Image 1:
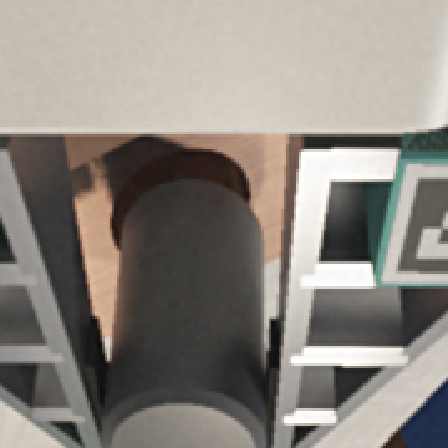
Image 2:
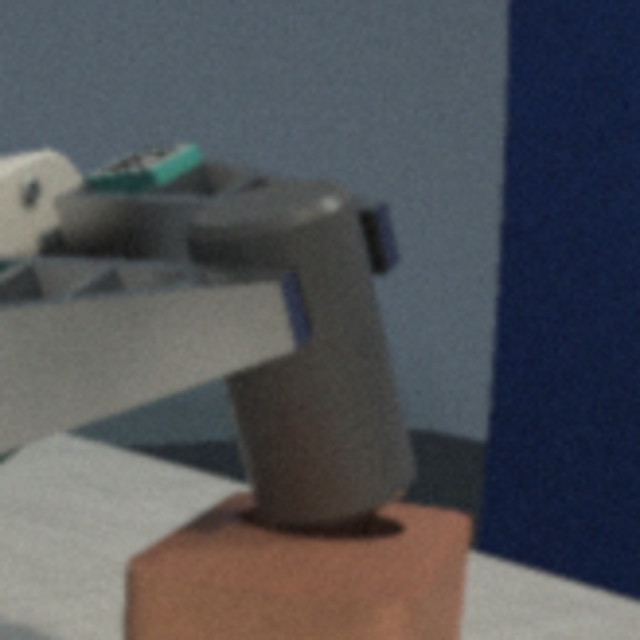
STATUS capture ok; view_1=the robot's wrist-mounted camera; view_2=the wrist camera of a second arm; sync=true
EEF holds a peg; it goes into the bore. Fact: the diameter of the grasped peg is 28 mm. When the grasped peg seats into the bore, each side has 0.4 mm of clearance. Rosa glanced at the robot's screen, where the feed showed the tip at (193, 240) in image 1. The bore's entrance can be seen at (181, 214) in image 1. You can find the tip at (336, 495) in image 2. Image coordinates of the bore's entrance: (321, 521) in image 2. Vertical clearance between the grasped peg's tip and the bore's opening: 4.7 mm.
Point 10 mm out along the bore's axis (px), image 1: (196, 254)
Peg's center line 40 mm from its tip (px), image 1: (186, 398)
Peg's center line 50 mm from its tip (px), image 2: (267, 212)
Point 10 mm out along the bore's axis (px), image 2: (325, 463)
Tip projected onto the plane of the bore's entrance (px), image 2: (334, 522)
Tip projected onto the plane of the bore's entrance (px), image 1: (186, 221)

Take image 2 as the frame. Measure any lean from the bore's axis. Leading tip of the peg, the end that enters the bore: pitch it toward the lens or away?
Toward the lens

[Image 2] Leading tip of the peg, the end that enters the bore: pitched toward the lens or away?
Away

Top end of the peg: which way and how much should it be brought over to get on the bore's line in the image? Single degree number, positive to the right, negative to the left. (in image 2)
16°

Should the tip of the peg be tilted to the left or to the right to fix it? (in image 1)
The tip should be tilted to the left.

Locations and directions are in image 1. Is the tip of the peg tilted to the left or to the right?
The tip is tilted to the right.

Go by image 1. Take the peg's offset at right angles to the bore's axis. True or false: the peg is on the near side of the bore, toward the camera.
False
